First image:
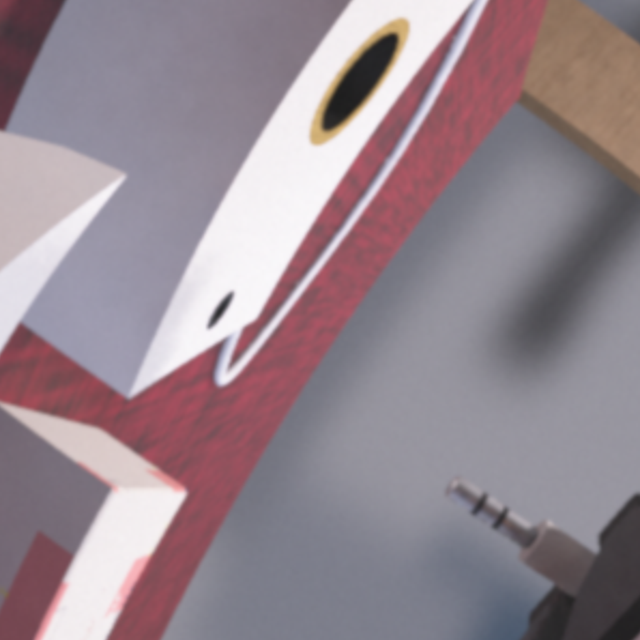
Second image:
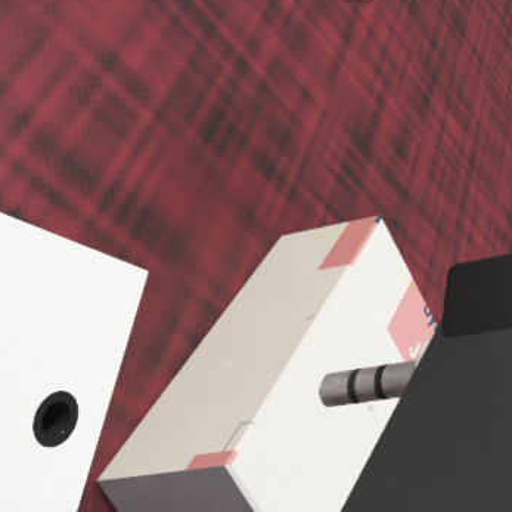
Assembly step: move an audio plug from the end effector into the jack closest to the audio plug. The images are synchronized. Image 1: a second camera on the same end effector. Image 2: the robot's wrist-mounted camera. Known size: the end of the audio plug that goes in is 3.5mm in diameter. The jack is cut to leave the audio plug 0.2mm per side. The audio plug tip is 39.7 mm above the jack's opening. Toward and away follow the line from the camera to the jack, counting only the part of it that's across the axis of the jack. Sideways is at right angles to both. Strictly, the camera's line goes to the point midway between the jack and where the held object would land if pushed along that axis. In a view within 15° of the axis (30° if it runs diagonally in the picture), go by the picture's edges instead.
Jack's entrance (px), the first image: (220, 310)
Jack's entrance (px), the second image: (56, 418)
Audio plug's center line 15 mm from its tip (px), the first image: (538, 544)
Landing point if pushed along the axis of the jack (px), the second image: (67, 428)
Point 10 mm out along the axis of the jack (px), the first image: (278, 349)
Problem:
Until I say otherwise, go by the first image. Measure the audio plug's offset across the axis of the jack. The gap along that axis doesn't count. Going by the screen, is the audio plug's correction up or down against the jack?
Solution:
The correction is up on the screen.
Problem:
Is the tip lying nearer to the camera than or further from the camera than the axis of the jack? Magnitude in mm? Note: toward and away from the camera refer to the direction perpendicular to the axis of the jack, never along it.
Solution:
0.2 mm further
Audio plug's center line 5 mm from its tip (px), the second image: (362, 385)
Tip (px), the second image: (325, 390)
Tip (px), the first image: (450, 484)
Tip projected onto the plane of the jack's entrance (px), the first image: (211, 323)
